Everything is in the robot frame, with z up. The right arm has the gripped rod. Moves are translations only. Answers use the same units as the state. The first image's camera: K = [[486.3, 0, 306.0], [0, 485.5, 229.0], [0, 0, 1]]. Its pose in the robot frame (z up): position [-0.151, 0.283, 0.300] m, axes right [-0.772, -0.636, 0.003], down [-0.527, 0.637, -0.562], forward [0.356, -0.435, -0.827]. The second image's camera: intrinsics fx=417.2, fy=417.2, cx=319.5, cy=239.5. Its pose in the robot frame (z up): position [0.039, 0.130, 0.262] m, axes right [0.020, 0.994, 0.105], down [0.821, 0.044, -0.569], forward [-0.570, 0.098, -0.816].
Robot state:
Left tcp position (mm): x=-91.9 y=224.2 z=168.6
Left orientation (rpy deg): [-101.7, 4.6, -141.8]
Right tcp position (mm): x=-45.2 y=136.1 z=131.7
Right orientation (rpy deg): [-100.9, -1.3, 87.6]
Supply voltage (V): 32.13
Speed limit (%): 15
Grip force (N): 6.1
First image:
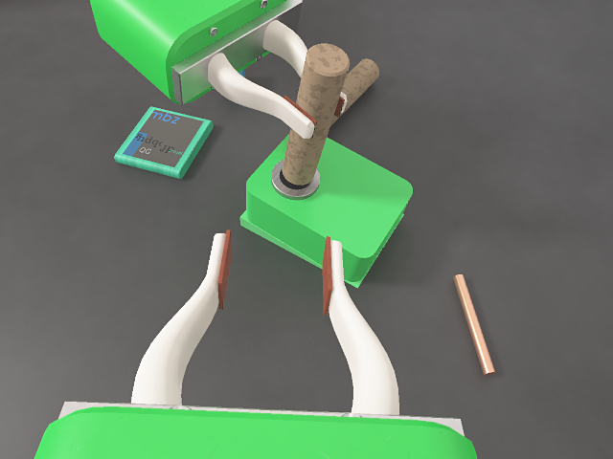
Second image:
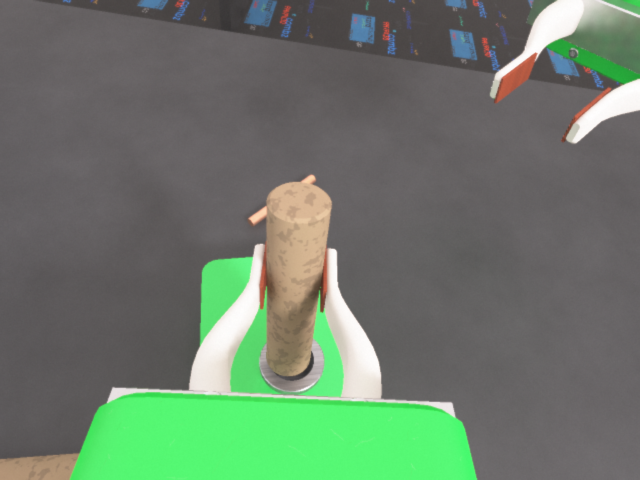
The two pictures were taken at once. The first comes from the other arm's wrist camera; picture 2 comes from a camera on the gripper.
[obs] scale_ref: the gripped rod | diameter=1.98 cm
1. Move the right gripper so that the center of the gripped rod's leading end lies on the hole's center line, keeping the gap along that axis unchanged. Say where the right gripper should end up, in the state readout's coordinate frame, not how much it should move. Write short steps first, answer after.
Now at x=-45.2 y=136.1 z=131.7
Move by x=0.0 y=1.9 z=0.0
x: -45.2 + 0.0 = -45.2
y: 136.1 + 1.9 = 138.0
z: 131.7 + 0.0 = 131.7
Final answer: x=-45.2 y=138.0 z=131.7
